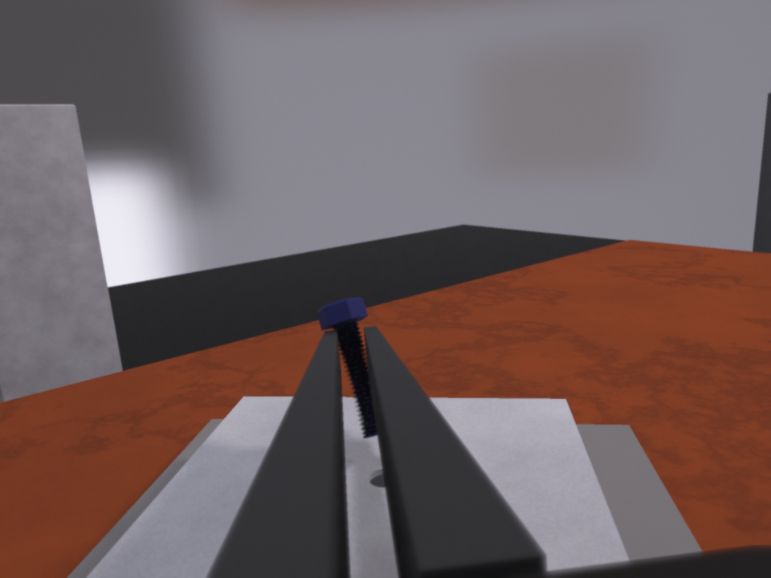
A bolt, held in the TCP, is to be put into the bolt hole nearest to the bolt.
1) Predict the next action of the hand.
Tilt the bolt's back end 13 deg right and 23 deg closer to the camera, pivoting on its leading end. Move the bolt 1.6 mm right and 6.9 mm closer to the camera. Then slide it straight in.
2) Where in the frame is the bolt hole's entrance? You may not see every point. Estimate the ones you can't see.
[385, 477]
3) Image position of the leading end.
[376, 434]
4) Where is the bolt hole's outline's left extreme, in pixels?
[368, 478]
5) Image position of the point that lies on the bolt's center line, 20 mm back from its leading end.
[356, 365]
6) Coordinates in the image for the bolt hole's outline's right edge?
[401, 476]
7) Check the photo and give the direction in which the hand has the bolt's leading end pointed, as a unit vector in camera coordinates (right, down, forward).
[0.28, 0.95, -0.16]
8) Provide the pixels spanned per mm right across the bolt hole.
3.7
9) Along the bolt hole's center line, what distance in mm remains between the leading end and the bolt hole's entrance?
9.4 mm
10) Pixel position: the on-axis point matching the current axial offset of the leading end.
[383, 446]
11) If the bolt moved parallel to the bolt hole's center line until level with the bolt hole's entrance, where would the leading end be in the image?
[378, 464]
